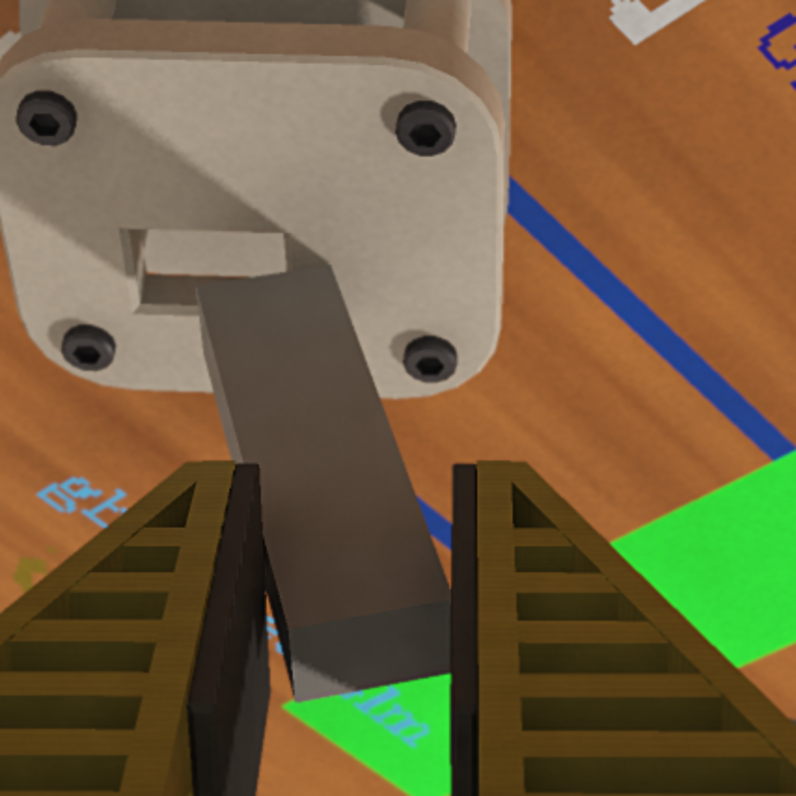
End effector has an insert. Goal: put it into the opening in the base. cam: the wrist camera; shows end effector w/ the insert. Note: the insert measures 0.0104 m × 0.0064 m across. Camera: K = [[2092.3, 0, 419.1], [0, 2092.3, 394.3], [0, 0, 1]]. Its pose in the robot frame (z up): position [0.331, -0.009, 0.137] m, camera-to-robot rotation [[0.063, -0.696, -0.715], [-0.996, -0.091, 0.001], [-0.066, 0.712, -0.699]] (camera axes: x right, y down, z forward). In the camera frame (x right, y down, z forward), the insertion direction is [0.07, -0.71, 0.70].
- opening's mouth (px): x=209, y=274
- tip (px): x=266, y=309
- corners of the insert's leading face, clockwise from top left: x=195, y=285, x=330, y=264, x=335, y=332, x=203, y=353
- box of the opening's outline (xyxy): [127, 233, 289, 313]
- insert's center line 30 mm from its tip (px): x=345, y=559
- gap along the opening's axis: 0.22 cm
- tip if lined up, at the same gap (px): x=205, y=293
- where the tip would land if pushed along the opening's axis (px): x=269, y=290

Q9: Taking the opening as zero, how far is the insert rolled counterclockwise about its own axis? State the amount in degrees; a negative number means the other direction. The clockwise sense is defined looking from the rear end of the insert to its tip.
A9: 0

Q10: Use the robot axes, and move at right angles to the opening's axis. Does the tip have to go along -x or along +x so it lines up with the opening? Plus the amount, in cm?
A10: +x, 0.11 cm

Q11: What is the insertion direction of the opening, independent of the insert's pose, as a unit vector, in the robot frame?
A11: [0.00, 0.00, -1.00]

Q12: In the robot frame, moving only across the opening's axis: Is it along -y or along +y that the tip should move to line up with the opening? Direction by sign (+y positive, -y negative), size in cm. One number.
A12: +0.47

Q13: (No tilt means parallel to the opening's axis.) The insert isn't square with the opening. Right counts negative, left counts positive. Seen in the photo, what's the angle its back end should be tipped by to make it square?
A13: 15°

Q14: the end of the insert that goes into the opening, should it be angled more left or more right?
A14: right

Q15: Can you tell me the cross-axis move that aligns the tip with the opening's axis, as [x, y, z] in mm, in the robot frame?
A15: [1.1, 4.7, 0.0]

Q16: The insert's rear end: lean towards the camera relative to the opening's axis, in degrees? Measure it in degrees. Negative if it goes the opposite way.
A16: +12

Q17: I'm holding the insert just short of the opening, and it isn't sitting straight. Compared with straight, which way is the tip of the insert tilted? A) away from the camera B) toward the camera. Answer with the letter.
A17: A

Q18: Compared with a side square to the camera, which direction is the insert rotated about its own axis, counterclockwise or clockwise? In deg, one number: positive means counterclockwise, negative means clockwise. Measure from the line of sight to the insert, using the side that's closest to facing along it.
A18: -10

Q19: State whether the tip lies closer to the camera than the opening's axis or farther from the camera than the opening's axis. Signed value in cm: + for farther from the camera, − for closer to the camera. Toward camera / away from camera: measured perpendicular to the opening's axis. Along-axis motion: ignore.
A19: +0.05
